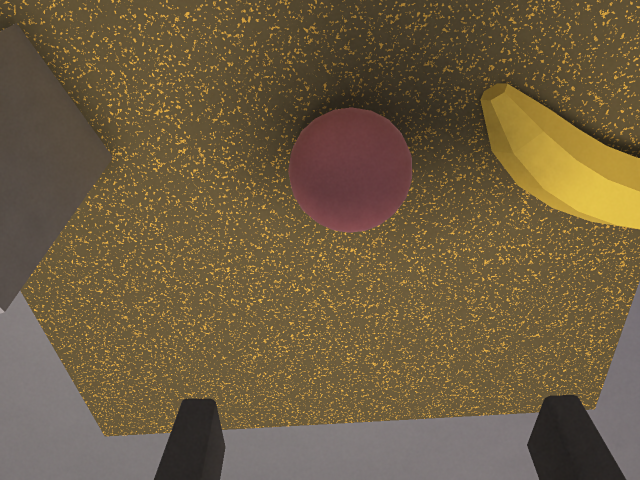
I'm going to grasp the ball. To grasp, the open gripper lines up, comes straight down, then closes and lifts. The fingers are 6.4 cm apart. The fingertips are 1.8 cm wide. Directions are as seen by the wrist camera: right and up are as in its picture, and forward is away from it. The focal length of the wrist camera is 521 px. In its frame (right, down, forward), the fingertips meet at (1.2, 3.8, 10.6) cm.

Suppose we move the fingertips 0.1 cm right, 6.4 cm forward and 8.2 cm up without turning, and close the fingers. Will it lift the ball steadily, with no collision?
No.

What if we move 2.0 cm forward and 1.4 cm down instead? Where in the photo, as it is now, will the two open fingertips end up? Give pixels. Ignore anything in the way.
(236, 452) and (500, 450)
